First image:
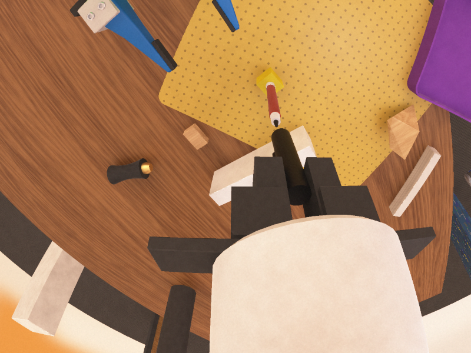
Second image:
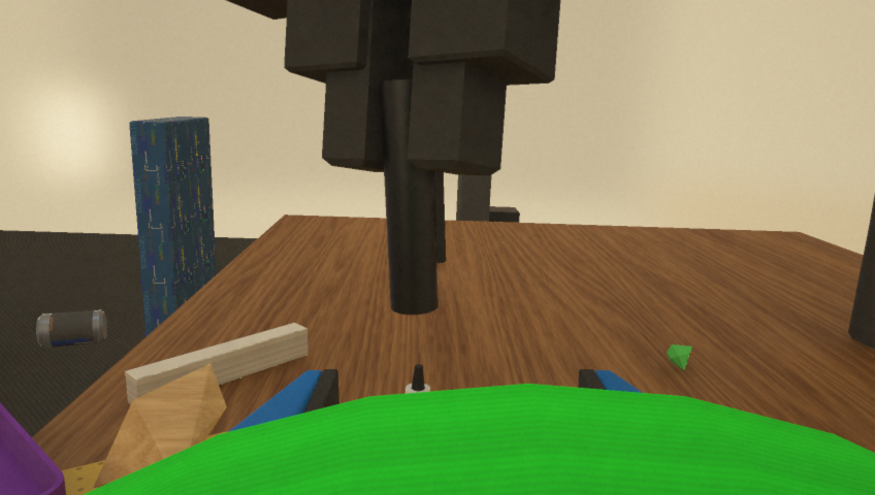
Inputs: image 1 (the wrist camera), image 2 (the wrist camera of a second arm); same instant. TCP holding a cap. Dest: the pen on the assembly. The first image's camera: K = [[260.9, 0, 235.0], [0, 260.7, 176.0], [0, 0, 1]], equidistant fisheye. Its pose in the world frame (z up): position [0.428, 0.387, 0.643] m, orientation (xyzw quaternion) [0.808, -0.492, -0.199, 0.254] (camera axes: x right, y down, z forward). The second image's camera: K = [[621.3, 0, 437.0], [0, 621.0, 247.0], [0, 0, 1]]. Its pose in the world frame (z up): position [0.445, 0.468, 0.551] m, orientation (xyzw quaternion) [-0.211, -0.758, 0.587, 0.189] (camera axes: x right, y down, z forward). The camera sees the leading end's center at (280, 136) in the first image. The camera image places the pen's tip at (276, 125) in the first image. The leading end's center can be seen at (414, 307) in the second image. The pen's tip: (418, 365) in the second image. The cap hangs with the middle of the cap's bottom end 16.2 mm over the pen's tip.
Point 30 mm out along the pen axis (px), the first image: (279, 148)
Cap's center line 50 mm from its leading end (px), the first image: (295, 185)
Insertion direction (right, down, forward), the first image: [0.07, -0.61, 0.79]
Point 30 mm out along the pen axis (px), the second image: (422, 257)
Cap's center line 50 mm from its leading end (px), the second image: (406, 113)
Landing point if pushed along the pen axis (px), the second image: (412, 364)
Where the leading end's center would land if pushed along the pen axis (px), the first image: (279, 125)
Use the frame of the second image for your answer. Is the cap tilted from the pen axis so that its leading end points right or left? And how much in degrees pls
Right, 4°
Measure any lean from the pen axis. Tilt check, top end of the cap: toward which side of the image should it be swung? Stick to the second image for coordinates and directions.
Right
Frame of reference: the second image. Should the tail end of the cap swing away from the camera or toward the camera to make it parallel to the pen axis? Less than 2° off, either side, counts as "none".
none
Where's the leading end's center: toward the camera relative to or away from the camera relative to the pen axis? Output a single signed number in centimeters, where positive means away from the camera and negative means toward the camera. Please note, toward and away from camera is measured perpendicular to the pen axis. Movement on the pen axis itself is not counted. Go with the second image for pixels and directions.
+0.07
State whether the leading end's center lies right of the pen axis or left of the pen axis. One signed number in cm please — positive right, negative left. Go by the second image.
-0.16
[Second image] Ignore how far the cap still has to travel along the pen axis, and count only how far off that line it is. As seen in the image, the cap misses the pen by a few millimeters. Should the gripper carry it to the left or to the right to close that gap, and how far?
To the right, 1.6 mm
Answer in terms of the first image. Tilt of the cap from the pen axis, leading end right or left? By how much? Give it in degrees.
Left, 4°
